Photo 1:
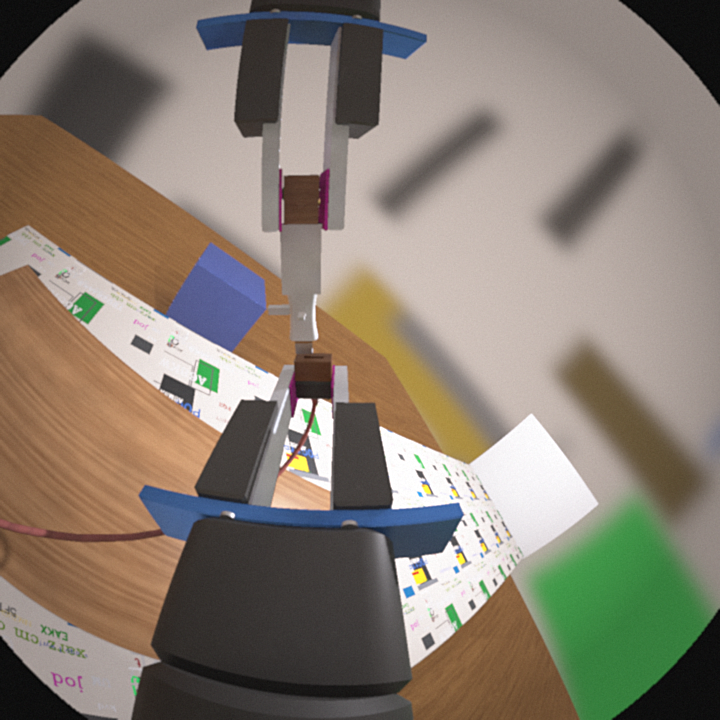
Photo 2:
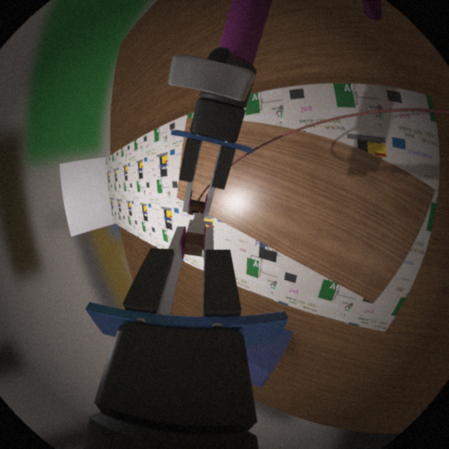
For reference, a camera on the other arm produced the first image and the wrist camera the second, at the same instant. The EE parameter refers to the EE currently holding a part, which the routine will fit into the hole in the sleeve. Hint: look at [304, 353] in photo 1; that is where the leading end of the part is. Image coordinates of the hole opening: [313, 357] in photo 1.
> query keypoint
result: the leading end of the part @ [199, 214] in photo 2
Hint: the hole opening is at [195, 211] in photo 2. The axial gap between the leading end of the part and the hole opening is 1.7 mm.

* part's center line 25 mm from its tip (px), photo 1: [302, 310]
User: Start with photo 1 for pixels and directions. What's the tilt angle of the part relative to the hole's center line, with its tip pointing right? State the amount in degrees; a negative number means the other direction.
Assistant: 0
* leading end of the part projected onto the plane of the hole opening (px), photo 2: [199, 213]
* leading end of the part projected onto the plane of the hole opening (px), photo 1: [304, 356]
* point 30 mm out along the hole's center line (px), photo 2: [193, 224]
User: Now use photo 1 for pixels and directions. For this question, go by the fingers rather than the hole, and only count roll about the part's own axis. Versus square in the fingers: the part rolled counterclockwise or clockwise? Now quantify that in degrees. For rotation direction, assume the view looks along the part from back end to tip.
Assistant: Can't tell exactly from this view: somewhere between 24° clockwise and 4° counterclockwise. A closer look or another angle would help.
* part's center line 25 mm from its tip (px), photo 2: [198, 221]
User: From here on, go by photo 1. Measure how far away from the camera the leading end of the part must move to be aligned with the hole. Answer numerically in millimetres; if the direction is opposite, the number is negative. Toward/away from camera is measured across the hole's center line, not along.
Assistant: -1.6
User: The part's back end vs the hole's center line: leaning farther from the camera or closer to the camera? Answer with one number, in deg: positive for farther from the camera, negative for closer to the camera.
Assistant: -10
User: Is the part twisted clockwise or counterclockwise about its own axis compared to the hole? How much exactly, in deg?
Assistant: Unclear from this view: somewhere between 13° clockwise and 14° counterclockwise. A closer look or another angle would help.
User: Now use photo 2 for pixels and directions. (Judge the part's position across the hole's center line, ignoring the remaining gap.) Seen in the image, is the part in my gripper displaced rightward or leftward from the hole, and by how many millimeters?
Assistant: Rightward, 5.1 mm
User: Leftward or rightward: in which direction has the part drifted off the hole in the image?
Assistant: Rightward
